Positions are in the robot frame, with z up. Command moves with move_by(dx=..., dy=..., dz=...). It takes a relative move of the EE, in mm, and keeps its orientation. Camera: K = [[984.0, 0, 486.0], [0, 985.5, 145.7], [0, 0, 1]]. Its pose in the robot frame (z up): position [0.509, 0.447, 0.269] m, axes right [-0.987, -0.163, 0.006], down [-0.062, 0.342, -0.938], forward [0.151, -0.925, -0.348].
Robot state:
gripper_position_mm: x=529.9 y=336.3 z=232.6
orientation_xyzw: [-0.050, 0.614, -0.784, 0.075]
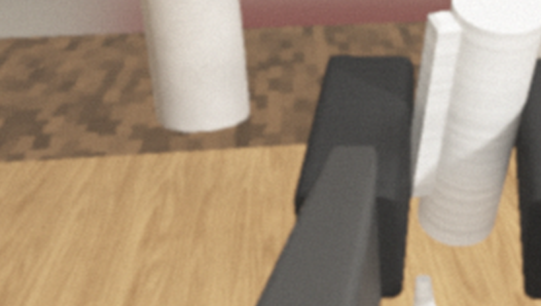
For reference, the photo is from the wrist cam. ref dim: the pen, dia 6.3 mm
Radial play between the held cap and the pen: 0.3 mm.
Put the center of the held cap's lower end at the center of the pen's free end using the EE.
move_by(dx=3.9, dy=1.4, dz=-8.1)
